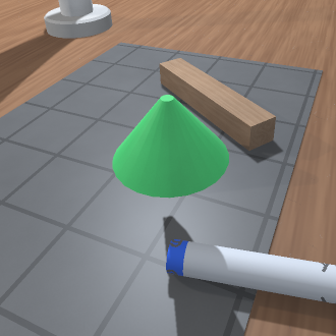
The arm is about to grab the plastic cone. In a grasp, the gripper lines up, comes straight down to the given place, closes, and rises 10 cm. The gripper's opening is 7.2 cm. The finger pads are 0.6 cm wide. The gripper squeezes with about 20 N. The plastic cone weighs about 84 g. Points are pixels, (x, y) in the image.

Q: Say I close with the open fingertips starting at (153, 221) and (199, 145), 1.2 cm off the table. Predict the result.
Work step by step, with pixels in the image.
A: Way in: a finger hits the plastic cone at (195, 123).
Answer: A finger hits the plastic cone on the way in.
